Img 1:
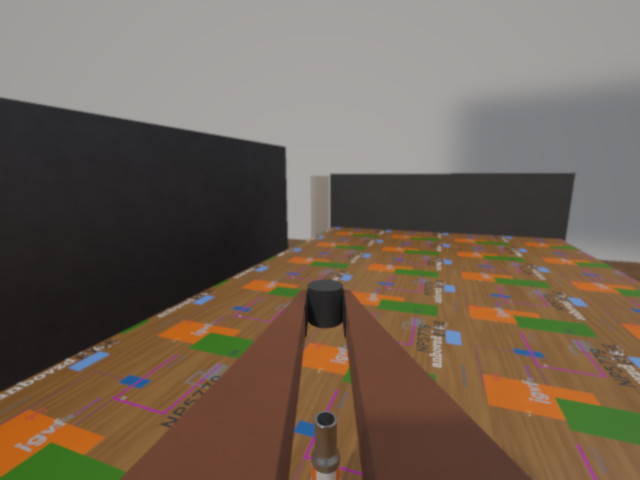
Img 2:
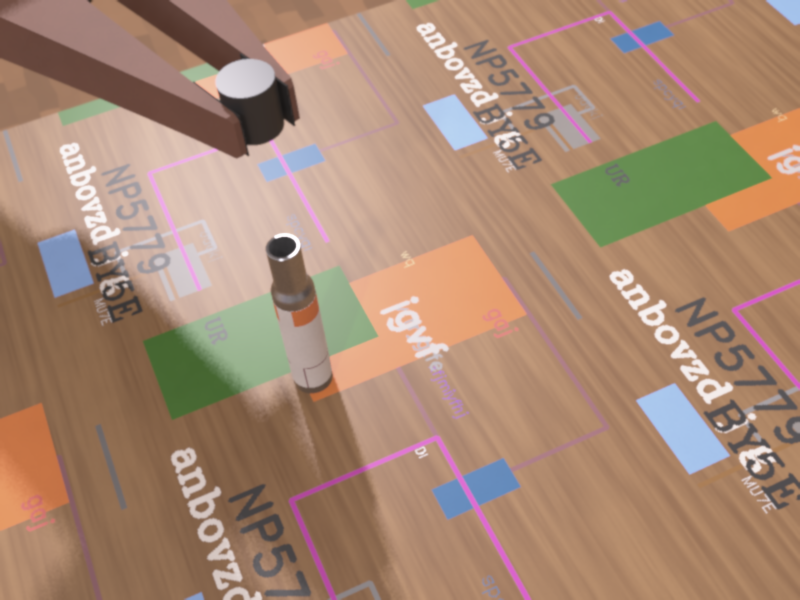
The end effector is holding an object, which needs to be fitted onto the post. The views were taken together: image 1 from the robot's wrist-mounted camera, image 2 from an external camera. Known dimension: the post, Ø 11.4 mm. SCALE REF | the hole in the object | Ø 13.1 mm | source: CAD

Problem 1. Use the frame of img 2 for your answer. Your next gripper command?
It's lined up and straight, so guide it straight on.
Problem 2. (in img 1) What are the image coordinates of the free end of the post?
(325, 418)
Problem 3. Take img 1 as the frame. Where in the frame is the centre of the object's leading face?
(325, 320)
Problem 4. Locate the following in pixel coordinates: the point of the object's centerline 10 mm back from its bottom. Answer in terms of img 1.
(325, 300)
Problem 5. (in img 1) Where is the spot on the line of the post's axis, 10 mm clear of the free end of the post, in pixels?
(325, 400)
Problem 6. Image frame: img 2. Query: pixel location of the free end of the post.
(282, 246)
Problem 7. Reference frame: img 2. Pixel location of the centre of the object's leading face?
(256, 126)
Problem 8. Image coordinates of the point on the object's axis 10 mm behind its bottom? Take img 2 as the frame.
(250, 99)
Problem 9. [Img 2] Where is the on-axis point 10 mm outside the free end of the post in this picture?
(277, 225)
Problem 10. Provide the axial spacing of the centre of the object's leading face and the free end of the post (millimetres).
51.7 mm
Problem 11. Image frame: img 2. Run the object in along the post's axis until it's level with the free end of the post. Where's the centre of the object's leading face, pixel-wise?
(284, 247)
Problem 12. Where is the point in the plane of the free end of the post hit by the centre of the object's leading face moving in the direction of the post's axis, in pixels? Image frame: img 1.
(325, 417)
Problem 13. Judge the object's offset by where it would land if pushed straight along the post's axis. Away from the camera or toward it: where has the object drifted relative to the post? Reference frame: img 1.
Away from it
